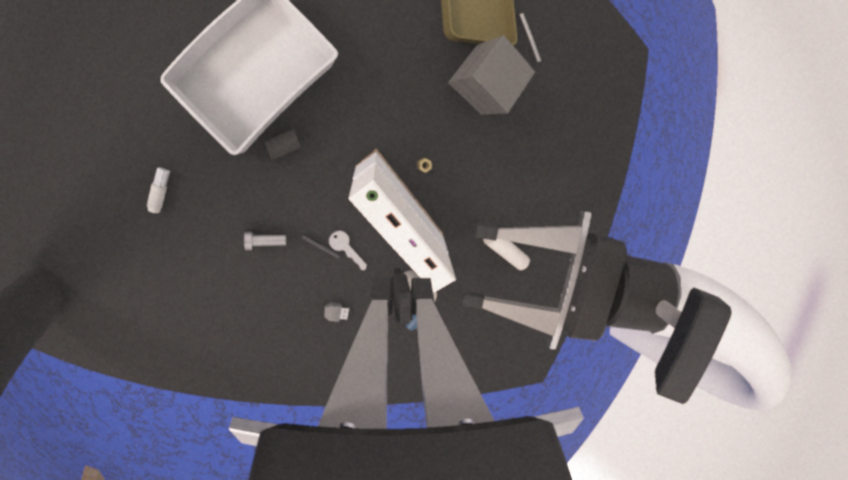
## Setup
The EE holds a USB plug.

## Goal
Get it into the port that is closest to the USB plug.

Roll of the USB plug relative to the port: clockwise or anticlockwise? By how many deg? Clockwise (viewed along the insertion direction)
Clockwise, 36°

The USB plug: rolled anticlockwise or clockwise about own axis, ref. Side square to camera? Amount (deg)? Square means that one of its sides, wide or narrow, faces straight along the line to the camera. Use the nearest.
Clockwise, 7°

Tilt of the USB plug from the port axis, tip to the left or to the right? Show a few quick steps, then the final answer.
Tip at [398, 277]
30 mm back along its center line: [403, 304]
If it were straight, that would be at [401, 313]
The difference has a component of 2.8 px to the right
At about 1.97 px/mm, that's 2.8 / 1.97 = 1.4 mm
Its tail end leans asin(1.4 / 30) = 3° that way, so its tip points to the left
=> Left

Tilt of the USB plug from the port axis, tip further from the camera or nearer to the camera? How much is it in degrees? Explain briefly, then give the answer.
If it were straight, the USB plug would be seen about 39° from end-on
It's seen about 28° from end-on
Its tail end leans 39 - 28 = 11° nearer to the camera, so its tip points further from the camera
=> Further, 11°

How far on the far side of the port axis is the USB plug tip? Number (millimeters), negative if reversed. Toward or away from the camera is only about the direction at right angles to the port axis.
-0.9
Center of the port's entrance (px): [393, 220]
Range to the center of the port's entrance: 24.3 cm
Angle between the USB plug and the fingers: 9°
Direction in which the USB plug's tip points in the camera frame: [-0.16, -0.36, 0.92]
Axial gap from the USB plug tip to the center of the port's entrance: 71.6 mm
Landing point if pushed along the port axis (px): [393, 219]
